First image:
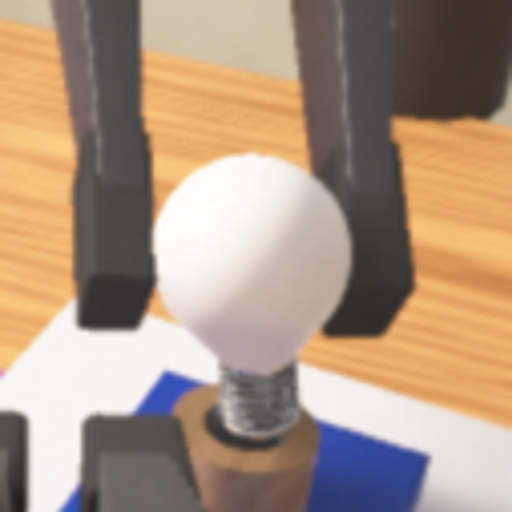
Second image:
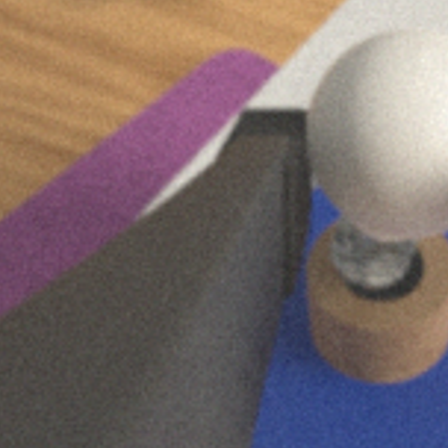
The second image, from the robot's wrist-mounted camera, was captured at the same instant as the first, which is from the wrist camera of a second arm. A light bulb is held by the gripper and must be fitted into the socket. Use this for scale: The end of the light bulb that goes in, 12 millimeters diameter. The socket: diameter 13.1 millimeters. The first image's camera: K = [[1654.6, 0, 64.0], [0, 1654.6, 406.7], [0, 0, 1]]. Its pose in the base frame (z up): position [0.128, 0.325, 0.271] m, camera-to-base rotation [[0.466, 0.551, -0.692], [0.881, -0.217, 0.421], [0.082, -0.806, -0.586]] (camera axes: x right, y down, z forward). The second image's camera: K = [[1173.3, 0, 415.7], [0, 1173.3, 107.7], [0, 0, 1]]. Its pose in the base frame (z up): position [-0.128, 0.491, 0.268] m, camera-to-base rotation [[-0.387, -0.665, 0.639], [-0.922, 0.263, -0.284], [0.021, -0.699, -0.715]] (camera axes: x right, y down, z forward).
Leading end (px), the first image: [260, 415]
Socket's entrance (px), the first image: [245, 425]
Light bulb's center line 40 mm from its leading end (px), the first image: [245, 178]
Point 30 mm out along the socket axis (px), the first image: [277, 253]
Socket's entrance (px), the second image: [381, 266]
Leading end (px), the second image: [369, 255]
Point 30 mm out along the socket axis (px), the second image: [382, 129]
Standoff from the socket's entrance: 2.2 mm
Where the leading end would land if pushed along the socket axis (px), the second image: [369, 264]
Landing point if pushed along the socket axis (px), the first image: [258, 426]
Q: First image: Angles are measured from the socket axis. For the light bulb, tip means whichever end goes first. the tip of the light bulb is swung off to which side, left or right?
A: right
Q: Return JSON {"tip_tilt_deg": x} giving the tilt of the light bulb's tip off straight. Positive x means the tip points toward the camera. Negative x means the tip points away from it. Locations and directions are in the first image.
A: {"tip_tilt_deg": -2}
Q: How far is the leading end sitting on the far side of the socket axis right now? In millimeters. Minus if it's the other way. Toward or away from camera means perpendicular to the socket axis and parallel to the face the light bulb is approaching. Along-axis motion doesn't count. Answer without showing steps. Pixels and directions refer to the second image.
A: +0.4
